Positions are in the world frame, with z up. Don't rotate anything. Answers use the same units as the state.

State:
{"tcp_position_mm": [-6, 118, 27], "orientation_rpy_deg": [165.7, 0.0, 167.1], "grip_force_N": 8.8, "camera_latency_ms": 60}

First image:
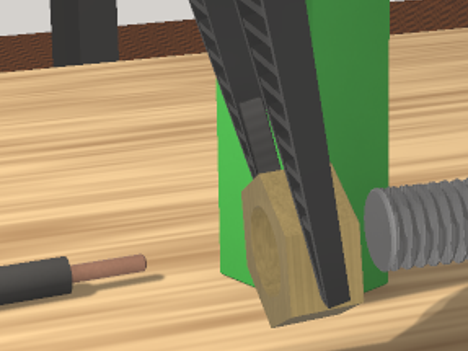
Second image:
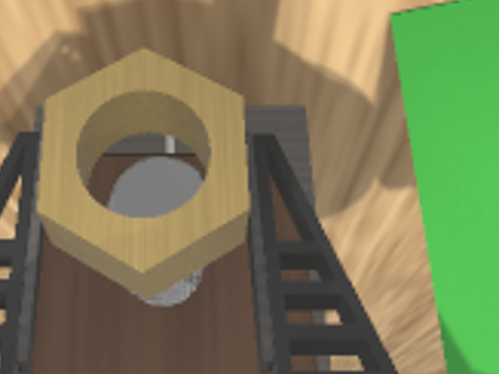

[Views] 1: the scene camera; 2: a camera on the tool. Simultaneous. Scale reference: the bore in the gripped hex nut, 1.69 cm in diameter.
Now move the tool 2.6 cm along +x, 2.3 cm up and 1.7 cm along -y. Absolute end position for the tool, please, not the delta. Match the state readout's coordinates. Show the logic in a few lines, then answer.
Now at [-6, 118, 27]
Move by [26, -17, 23]
x: -6 + 26 = 20
y: 118 - 17 = 101
z: 27 + 23 = 50
Answer: [20, 101, 50]
